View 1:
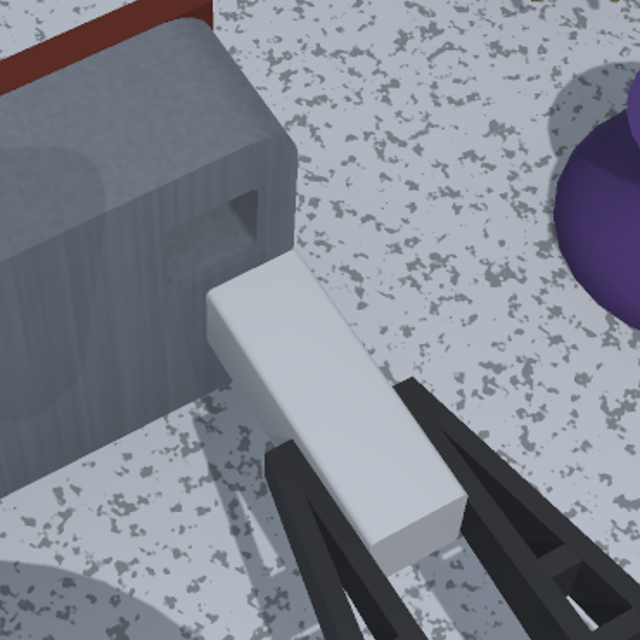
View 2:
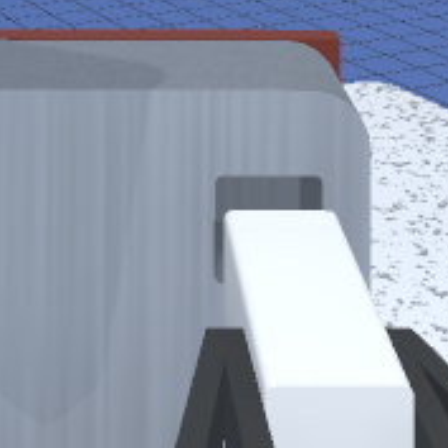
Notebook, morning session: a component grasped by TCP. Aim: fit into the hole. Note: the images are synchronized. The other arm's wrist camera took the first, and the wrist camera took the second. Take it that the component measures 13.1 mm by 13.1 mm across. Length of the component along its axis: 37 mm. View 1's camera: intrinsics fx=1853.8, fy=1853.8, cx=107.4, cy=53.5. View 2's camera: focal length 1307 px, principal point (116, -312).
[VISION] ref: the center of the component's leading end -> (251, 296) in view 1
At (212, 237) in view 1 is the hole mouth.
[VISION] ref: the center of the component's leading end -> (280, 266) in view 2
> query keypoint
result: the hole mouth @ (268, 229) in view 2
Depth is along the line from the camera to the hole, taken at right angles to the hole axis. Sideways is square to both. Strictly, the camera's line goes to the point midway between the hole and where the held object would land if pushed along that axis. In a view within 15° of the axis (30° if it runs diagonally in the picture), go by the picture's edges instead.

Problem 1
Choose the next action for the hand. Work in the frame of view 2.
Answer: It's lined up and straight, so slide it straight in.
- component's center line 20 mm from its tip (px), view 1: (335, 422)
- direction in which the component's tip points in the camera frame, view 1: [-0.46, -0.69, 0.56]
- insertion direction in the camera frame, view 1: [-0.46, -0.69, 0.56]
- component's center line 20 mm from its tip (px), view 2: (307, 357)
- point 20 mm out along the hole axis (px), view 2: (292, 308)
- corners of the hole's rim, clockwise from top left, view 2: (214, 175), (323, 175), (322, 283), (214, 283)
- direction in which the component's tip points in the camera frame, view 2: [-0.01, -0.01, 1.00]
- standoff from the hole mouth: 10.0 mm
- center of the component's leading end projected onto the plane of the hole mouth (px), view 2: (268, 230)
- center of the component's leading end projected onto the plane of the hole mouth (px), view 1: (212, 237)
